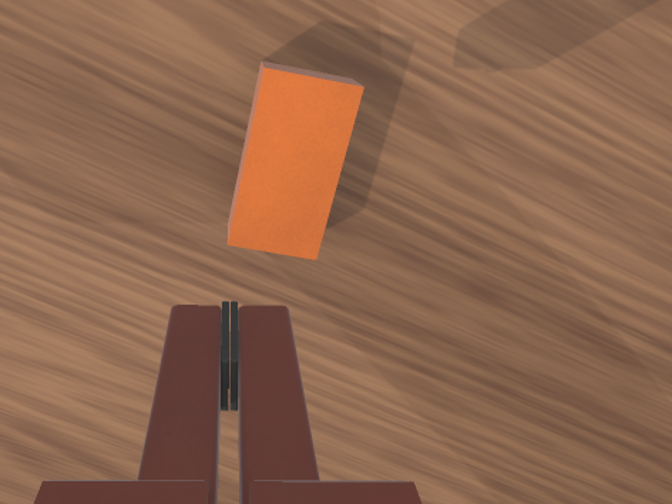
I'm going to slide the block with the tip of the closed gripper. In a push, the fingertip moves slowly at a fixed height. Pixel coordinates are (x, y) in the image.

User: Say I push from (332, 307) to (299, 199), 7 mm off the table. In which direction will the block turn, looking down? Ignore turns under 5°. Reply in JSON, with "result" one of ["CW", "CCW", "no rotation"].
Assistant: {"result": "no rotation"}

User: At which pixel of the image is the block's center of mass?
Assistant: (289, 162)
